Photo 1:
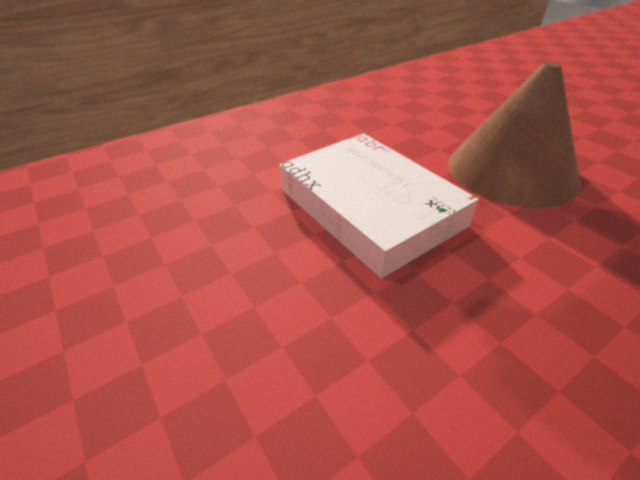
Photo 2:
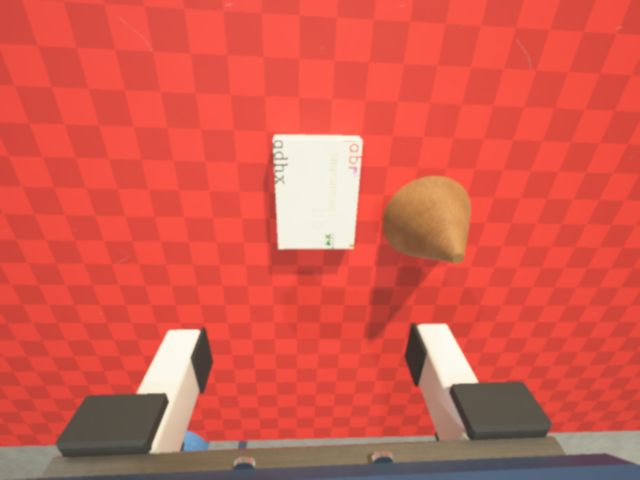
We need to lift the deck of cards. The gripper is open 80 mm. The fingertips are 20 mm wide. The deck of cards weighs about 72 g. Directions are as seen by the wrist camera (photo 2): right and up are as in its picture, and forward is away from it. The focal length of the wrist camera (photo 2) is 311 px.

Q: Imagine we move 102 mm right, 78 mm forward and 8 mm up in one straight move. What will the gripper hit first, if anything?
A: Nothing
